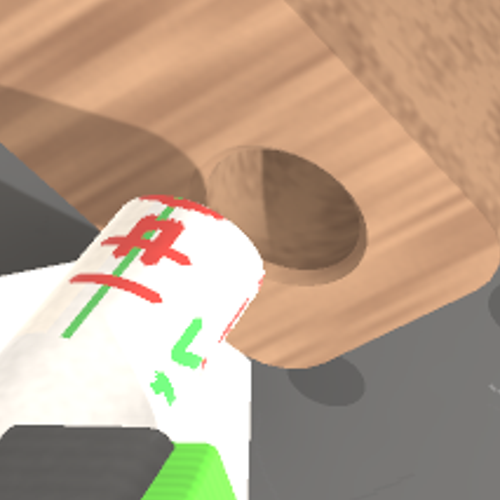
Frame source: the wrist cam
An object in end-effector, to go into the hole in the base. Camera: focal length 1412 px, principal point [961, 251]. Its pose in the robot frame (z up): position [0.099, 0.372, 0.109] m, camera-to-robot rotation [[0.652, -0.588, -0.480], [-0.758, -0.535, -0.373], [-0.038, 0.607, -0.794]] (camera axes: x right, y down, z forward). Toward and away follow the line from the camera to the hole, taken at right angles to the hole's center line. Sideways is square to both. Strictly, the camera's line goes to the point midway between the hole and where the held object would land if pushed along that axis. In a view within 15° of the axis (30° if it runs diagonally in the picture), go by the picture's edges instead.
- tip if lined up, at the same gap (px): [253, 253]
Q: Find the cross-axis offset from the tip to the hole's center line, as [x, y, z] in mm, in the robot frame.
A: [2.5, -3.5, 0.0]
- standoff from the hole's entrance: 4 mm
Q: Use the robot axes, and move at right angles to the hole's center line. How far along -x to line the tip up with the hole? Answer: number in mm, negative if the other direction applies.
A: -2
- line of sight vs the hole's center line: 45 deg
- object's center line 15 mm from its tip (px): [74, 401]
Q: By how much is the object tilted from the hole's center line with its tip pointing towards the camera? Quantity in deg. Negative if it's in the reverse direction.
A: 6
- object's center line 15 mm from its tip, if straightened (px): [83, 388]
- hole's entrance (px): [278, 218]
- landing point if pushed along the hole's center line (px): [220, 212]
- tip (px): [193, 247]
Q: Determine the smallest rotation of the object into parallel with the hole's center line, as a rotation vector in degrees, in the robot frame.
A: [0, 6, 0]
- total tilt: 6 deg
